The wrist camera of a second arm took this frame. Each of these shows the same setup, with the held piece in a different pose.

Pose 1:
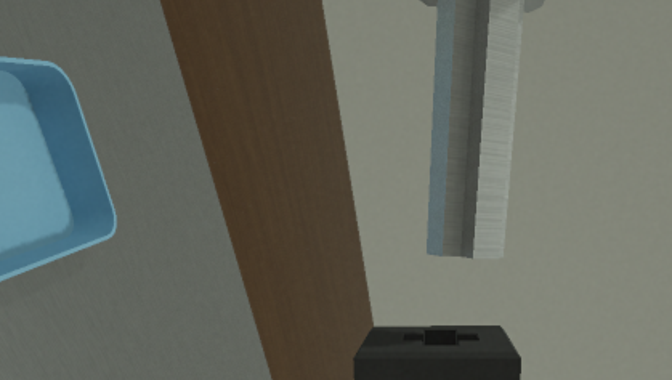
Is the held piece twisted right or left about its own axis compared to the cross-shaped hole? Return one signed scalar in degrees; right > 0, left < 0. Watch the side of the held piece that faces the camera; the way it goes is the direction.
31
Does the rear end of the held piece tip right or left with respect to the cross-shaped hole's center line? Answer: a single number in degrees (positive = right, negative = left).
3
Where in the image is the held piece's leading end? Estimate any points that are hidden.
(465, 255)
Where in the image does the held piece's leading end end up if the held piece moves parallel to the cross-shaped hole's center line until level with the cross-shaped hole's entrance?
(464, 336)

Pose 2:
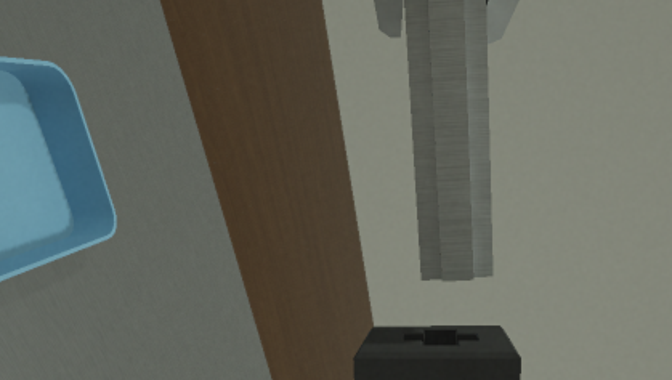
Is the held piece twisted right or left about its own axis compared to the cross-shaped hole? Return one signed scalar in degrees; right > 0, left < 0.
0
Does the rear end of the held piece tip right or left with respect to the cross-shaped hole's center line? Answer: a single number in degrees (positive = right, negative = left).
-3
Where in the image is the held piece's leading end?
(456, 277)
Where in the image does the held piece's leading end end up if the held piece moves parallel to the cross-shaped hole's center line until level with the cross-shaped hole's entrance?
(456, 334)

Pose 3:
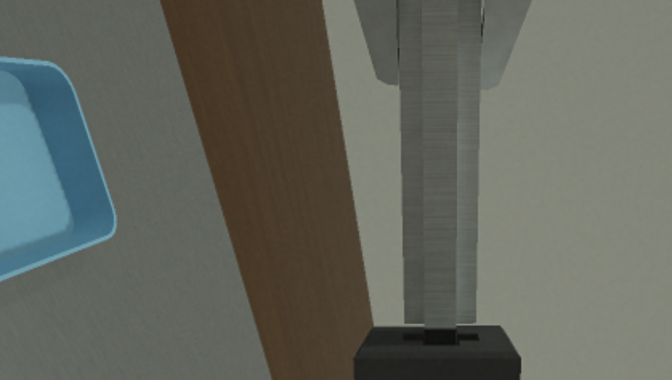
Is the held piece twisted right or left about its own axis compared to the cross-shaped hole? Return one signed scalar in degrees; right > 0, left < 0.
0
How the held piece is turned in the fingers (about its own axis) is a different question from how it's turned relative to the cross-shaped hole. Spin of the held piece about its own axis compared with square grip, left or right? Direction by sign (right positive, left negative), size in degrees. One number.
0
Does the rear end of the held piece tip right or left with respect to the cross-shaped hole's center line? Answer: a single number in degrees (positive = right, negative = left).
0
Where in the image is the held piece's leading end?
(440, 320)
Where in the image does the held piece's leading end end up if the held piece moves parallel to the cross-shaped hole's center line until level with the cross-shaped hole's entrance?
(440, 336)
